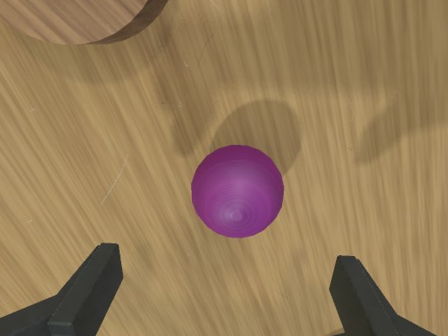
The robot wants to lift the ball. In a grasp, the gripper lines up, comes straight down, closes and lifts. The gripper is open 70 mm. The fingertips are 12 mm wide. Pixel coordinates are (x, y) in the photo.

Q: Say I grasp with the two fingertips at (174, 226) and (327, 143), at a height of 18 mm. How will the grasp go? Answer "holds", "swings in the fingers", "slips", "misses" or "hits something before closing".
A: holds
